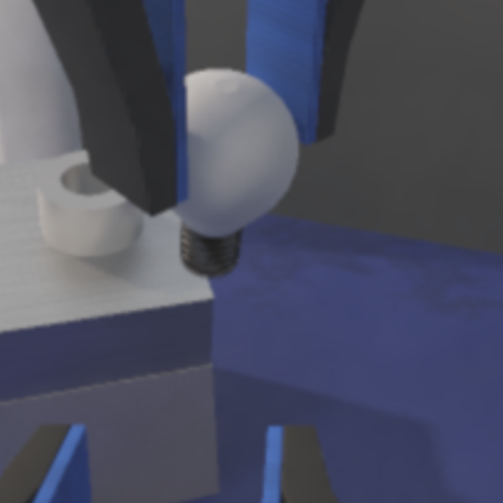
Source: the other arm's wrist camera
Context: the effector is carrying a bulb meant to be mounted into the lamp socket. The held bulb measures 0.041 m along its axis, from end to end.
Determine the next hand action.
Tilt the bulb's tail end 7° further from the camera, pivoting on its leading end. Shift the bulb 24.2 mm to the left and 30.9 mm further from the camera. Then push it straight in.
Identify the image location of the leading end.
[209, 257]
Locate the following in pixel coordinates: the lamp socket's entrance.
[90, 178]
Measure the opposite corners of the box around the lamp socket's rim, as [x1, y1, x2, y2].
[60, 162, 120, 195]
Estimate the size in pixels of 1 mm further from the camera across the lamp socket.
2.6
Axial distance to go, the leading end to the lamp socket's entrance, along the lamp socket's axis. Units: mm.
2.3 mm
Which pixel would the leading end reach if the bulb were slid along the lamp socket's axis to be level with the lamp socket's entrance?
[208, 266]
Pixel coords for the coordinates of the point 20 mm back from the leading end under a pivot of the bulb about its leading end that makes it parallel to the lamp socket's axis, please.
[212, 173]
